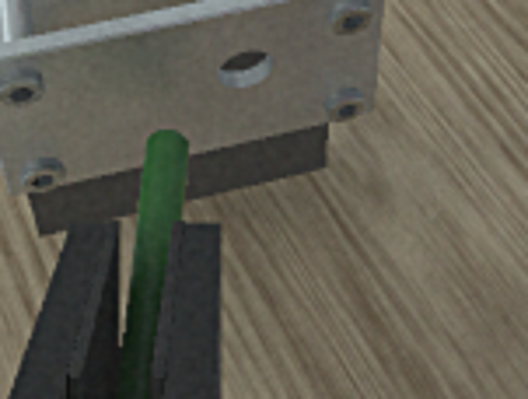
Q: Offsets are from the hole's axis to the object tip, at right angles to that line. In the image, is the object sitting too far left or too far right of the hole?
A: Left
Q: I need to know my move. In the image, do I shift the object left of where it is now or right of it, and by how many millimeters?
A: Right of it, 12.6 mm
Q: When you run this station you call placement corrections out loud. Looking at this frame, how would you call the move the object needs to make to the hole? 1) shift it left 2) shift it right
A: 2
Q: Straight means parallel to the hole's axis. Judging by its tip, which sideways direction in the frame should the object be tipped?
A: Left
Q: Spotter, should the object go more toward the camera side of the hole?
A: Yes
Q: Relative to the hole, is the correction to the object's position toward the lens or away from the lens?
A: Toward the lens
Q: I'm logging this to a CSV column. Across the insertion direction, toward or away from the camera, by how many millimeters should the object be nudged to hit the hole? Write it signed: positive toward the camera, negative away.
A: 2.9
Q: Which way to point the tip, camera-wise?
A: Away from the camera.
